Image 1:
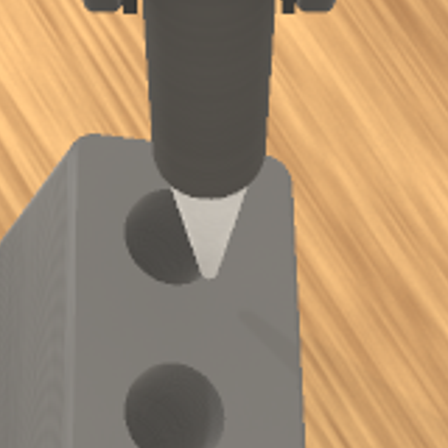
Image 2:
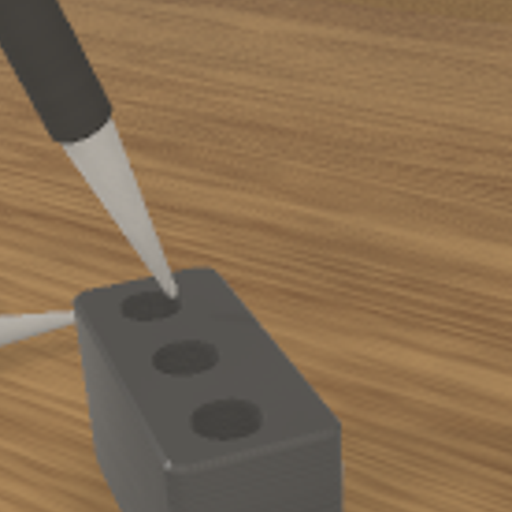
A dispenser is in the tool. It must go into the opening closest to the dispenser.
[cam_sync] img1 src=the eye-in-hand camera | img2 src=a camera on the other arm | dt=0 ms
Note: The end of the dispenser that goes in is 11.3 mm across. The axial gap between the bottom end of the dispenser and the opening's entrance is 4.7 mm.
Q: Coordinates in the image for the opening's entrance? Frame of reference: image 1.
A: [172, 236]

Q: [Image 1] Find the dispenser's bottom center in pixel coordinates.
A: [209, 271]

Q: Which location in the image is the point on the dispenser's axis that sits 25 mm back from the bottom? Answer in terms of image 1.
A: [209, 203]

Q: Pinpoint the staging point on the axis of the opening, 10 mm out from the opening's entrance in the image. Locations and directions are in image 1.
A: [196, 211]

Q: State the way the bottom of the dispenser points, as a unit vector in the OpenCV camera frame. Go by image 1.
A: [0.00, 0.49, 0.87]

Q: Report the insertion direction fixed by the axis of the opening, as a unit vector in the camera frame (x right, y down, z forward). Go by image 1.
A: [-0.34, 0.46, 0.82]

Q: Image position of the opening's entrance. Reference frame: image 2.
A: [151, 305]

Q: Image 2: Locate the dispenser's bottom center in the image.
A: [173, 294]

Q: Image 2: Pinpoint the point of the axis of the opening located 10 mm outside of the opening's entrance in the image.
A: [146, 263]

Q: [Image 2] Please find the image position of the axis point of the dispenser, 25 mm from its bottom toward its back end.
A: [121, 197]

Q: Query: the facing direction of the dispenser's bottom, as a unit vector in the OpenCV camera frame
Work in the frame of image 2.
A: [0.37, 0.72, 0.59]

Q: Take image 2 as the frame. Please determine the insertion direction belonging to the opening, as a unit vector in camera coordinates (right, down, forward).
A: [0.05, 0.84, 0.54]

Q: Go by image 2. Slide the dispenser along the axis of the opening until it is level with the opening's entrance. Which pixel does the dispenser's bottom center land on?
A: [175, 314]

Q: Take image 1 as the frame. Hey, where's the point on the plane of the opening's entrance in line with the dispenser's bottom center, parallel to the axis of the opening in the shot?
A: [197, 282]

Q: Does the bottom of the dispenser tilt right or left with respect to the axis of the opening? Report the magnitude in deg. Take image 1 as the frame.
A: 20° right

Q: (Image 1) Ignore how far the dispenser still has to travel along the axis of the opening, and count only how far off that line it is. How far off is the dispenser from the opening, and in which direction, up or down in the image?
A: 6 mm down

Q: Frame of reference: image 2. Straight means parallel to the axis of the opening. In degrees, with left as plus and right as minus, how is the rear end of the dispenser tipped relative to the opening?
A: +20°

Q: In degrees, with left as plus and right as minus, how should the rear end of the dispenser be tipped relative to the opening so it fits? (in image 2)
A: -20°

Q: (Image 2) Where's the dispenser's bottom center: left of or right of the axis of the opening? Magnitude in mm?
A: 5 mm right

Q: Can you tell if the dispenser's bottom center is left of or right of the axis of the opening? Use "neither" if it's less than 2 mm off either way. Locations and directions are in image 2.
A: right

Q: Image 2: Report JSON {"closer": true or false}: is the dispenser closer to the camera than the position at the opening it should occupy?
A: {"closer": true}

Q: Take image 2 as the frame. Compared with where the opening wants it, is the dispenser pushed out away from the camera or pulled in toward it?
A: Pulled in
